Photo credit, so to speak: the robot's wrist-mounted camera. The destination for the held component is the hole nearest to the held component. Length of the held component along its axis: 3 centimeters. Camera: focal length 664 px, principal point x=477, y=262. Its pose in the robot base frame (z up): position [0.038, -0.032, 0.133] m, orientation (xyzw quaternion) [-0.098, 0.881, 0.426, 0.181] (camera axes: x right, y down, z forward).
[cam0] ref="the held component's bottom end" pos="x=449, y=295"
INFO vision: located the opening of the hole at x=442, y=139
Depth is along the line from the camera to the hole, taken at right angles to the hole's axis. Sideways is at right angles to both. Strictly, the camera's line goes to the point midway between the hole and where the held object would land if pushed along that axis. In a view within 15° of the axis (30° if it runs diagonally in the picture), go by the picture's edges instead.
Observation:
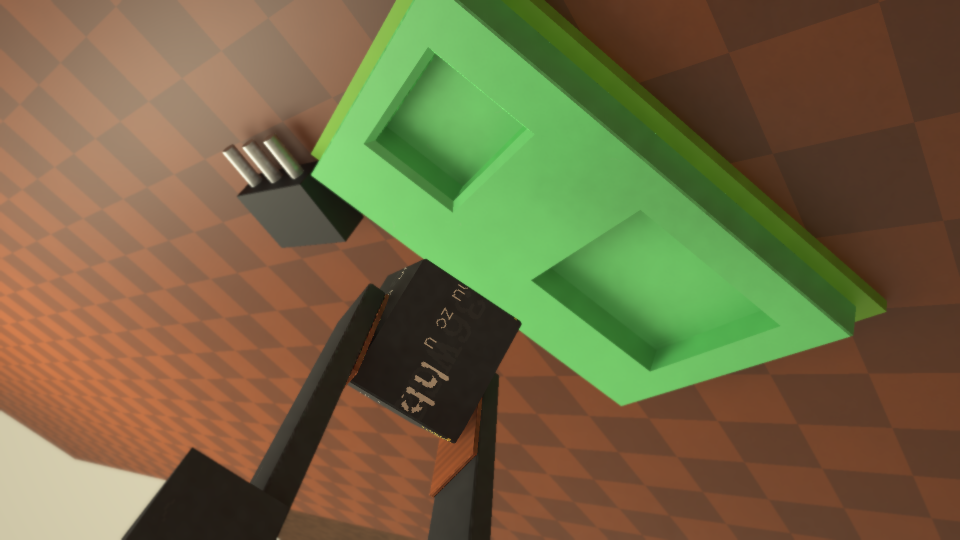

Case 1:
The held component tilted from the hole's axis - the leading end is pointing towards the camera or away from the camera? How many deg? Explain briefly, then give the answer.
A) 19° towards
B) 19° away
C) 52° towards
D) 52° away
If it were straight, the held component would be seen about 59° from end-on
It's seen about 78° from end-on
Its back end leans 78 - 59 = 19° away from the camera, so its leading end points towards the camera
Answer: A
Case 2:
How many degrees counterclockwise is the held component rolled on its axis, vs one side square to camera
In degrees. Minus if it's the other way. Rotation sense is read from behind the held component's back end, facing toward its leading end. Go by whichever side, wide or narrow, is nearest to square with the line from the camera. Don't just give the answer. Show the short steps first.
Across its leading end, its midline runs from x=406, y=267 to x=491, y=323
Square to the camera, that would run from x=404, y=269 to x=494, y=322
So it's rolled about 12° clockwise
Answer: -12
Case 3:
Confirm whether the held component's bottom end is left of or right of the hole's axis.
right
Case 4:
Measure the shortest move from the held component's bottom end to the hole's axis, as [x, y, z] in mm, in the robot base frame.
[18.7, -14.5, 0.0]
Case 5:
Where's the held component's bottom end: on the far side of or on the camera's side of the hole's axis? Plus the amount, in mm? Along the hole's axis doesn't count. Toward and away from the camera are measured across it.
far side, 6.4 mm
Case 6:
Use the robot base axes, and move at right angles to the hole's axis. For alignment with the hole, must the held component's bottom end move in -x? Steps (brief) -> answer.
Move right ≈ -22.8 mm, along [-0.93, 0.38, 0.00]
Move away from the camera ≈ -6.4 mm, along [0.38, 0.93, 0.00]
x: -22.8 × -0.93 + -6.4 × 0.38 = 18.8 mm
Answer: no
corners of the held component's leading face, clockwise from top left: x=390, y=274, x=426, y=258, x=520, y=321, x=467, y=324
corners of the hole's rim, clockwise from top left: x=431, y=57, x=523, y=133, x=450, y=205, x=371, y=144
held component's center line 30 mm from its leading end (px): x=385, y=405
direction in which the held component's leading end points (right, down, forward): [0.49, -0.83, 0.27]
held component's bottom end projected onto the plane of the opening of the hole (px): x=504, y=199
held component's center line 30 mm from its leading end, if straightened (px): x=391, y=398
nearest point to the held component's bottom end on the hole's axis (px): x=375, y=232
